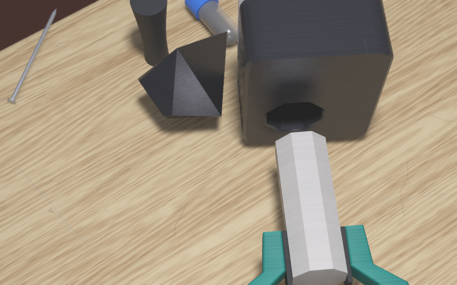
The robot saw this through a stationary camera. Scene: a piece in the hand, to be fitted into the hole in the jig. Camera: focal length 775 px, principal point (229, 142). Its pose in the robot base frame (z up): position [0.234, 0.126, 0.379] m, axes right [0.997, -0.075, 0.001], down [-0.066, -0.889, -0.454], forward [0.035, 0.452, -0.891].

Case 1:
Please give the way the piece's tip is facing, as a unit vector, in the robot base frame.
[-0.01, 1.00, -0.05]

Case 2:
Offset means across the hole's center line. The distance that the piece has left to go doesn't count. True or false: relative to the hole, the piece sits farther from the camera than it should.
False

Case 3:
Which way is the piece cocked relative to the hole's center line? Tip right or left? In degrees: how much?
left, 1 degree

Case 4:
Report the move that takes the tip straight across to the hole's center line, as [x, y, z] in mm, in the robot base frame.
[-0.7, 0.0, -2.0]

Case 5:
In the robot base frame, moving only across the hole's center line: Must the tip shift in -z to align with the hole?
yes

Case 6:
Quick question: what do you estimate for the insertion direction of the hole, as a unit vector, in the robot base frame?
[0.00, 1.00, 0.00]

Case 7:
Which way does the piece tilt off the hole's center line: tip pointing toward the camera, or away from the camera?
away

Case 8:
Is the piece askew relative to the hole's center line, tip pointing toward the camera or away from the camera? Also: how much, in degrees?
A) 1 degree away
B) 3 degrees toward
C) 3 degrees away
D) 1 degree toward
C

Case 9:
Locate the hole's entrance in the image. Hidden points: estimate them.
(294, 117)

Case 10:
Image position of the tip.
(299, 144)

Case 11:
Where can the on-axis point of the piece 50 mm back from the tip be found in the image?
(312, 231)

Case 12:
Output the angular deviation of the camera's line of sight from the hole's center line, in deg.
62 degrees

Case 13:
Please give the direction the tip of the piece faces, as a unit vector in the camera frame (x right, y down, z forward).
[-0.08, -0.87, 0.49]

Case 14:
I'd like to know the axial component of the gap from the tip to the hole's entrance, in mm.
17.4 mm

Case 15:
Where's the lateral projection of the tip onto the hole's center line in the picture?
(298, 146)

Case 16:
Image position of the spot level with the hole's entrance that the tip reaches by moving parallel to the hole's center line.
(296, 115)

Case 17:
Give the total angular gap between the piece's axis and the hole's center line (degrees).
3 degrees
